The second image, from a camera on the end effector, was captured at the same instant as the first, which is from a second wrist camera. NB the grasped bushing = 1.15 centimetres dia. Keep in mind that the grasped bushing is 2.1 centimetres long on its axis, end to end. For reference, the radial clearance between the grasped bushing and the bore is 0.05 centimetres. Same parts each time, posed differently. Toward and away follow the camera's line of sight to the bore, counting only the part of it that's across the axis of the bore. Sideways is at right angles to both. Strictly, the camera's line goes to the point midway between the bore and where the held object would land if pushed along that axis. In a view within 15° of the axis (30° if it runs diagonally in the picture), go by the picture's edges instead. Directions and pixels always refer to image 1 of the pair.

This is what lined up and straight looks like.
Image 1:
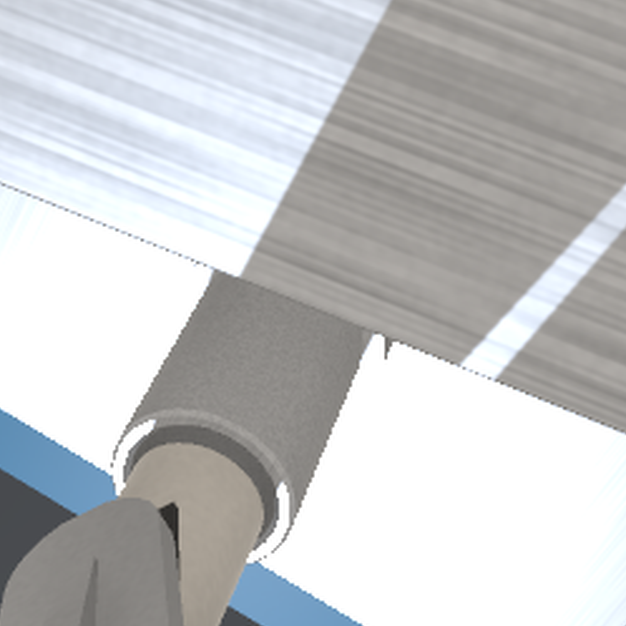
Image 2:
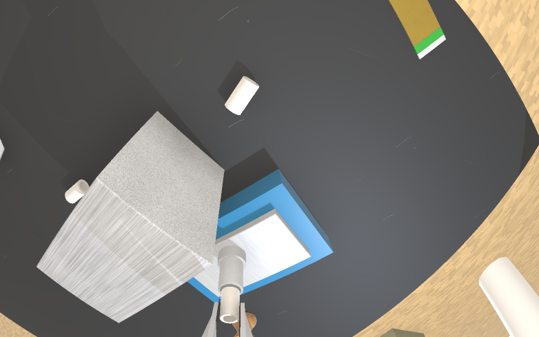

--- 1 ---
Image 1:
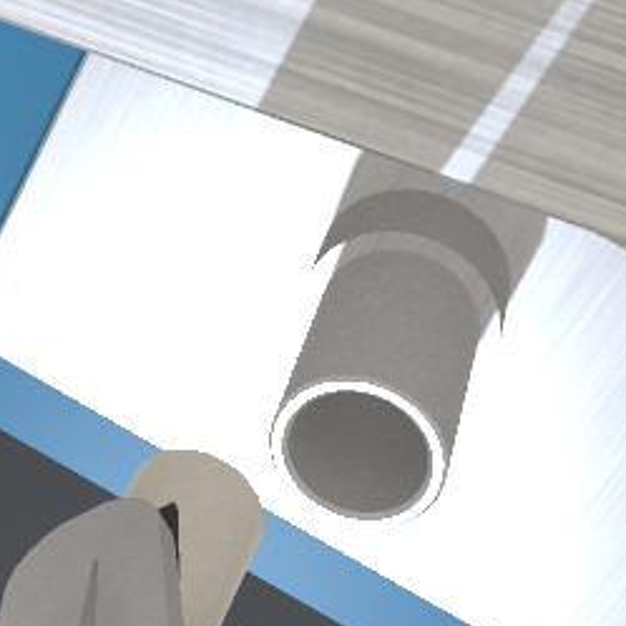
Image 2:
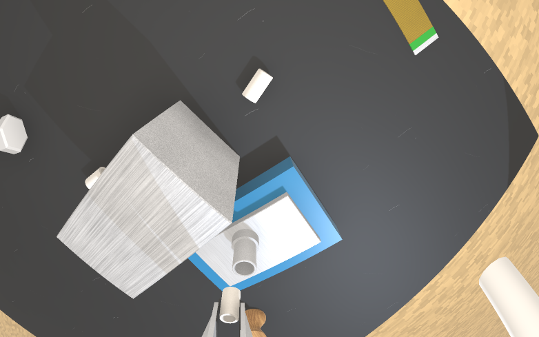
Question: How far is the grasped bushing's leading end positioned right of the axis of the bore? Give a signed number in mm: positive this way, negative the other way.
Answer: -11
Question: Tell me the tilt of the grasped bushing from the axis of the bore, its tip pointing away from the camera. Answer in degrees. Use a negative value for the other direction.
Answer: -1.9
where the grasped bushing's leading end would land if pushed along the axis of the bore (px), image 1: (238, 411)

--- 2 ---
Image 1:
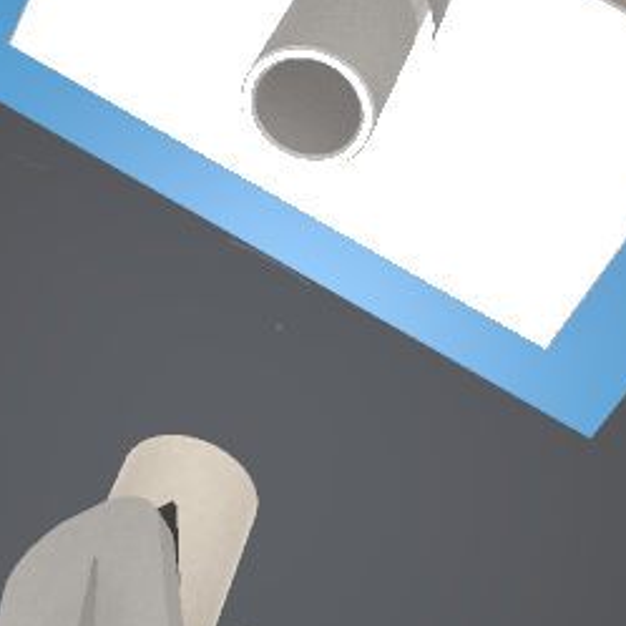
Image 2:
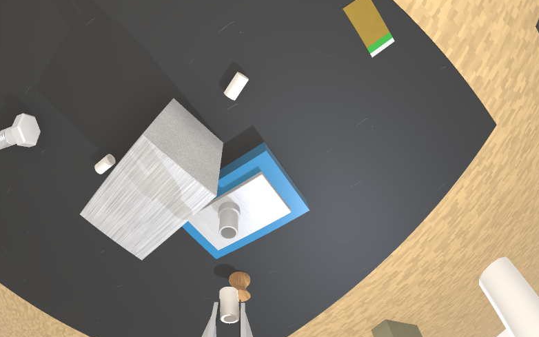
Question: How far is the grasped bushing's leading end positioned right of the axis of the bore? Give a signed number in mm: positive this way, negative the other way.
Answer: 7
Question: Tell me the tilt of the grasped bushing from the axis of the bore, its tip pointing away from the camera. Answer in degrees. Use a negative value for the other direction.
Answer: -2.2
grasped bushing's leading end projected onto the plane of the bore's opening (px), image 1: (376, 101)

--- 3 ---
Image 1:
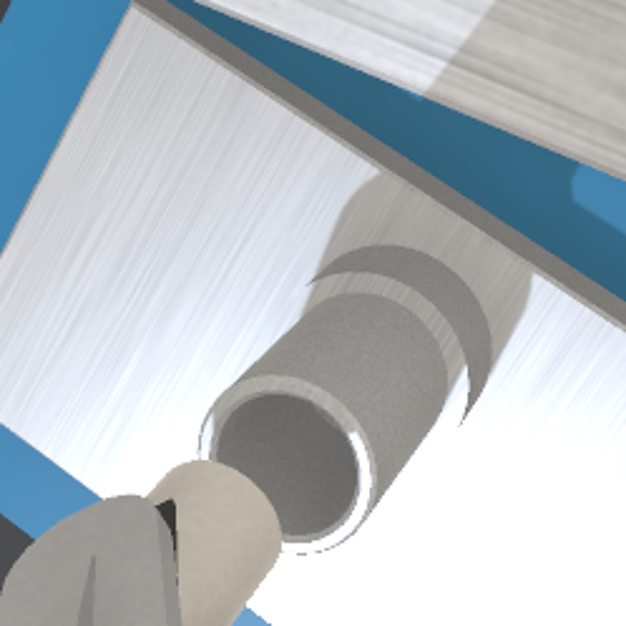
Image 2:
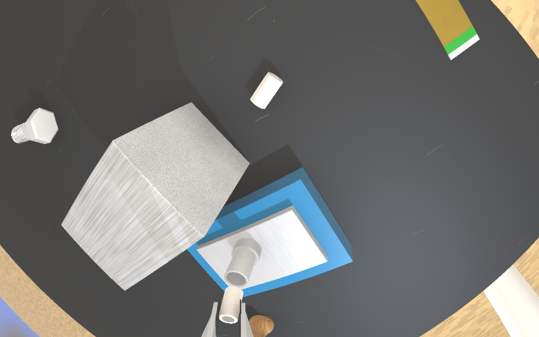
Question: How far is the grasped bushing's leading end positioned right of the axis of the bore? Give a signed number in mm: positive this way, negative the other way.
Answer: -1
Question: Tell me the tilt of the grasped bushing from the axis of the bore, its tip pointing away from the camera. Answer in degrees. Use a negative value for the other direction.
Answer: -9.1
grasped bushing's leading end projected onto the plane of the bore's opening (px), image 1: (247, 488)

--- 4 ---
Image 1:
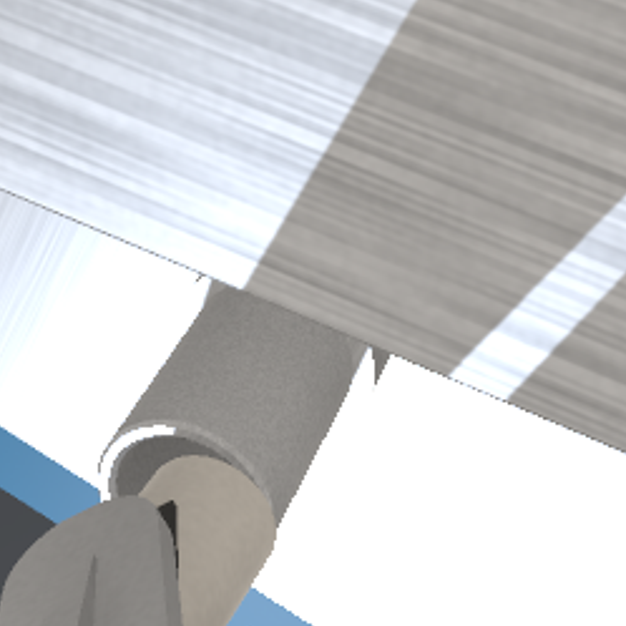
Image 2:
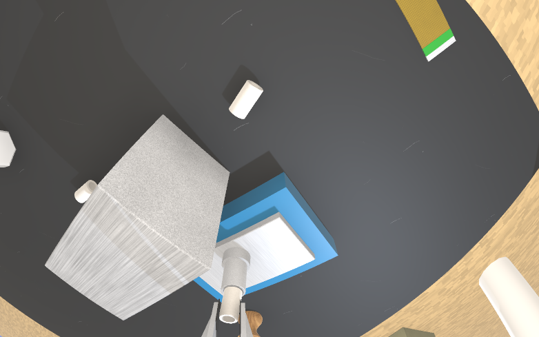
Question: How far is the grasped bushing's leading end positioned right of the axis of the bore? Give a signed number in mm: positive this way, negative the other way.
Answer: 3
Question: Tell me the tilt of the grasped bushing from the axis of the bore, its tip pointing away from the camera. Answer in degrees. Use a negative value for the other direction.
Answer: 1.0
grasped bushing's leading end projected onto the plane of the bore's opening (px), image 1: (221, 498)

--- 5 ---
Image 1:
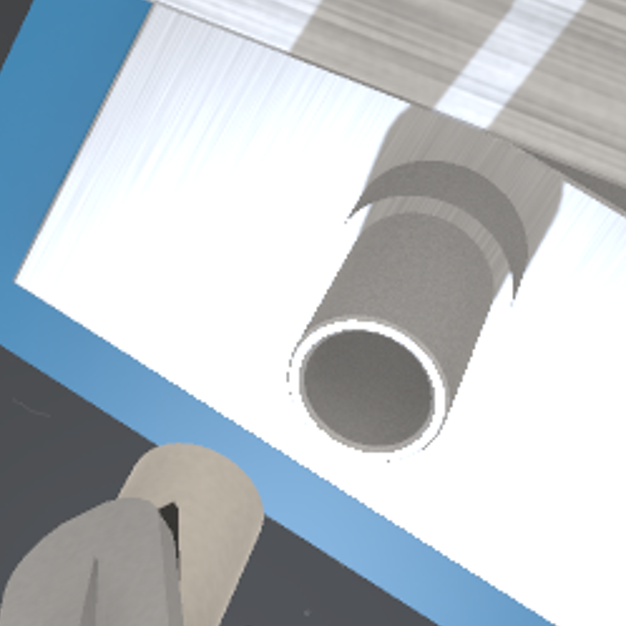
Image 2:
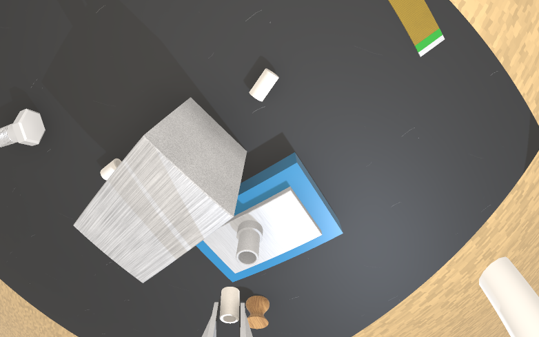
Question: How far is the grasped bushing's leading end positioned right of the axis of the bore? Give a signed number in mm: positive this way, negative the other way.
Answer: -9
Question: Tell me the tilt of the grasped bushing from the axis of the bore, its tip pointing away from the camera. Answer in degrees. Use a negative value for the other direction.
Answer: -4.7
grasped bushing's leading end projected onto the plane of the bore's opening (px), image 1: (296, 329)
